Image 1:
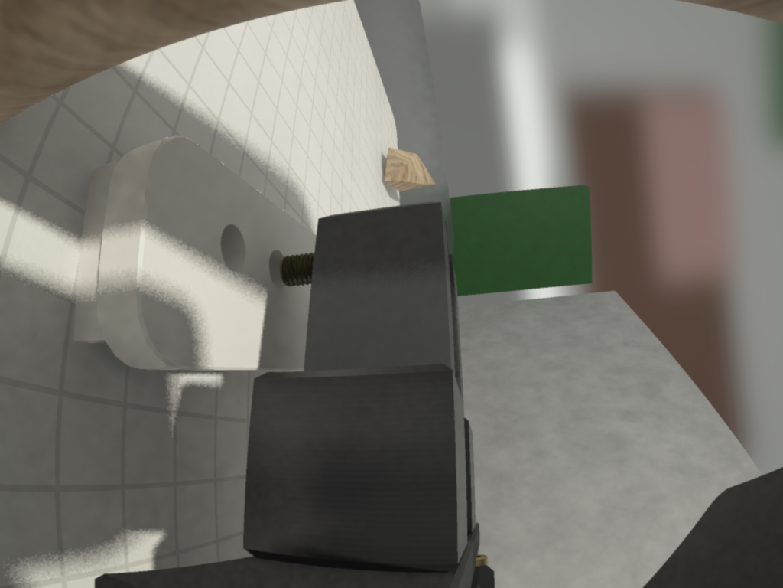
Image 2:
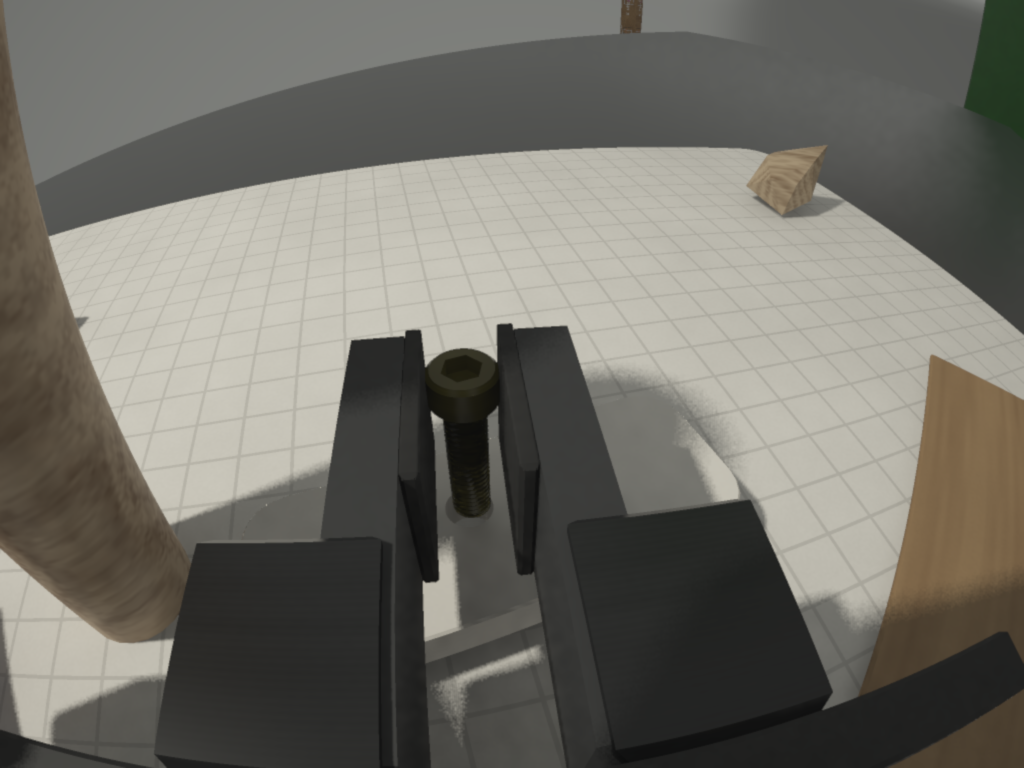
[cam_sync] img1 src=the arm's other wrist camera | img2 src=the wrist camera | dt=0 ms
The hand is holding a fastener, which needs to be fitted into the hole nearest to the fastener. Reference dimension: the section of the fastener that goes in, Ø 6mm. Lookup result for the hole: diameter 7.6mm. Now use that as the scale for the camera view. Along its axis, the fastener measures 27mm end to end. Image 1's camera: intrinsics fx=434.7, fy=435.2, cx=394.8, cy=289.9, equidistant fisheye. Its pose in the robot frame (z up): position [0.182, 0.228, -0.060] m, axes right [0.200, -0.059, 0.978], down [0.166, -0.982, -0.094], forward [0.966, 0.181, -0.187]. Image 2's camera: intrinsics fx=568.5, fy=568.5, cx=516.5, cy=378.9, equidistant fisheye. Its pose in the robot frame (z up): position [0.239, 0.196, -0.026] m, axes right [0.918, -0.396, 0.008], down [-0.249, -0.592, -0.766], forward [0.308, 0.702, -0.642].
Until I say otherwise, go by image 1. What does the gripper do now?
Move the fastener 0.6 mm toward the top of the picture. Then push it straight in.
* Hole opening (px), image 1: (278, 269)
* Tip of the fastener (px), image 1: (286, 271)
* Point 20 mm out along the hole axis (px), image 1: (379, 257)
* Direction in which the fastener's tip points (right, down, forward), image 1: [-0.98, 0.09, 0.19]
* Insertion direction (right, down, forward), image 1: [-0.98, 0.09, 0.19]
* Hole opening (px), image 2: (469, 507)
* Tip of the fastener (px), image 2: (471, 503)
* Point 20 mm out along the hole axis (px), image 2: (461, 414)
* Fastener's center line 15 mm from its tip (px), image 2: (466, 435)
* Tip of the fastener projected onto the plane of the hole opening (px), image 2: (472, 509)
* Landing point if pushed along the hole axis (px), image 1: (278, 272)
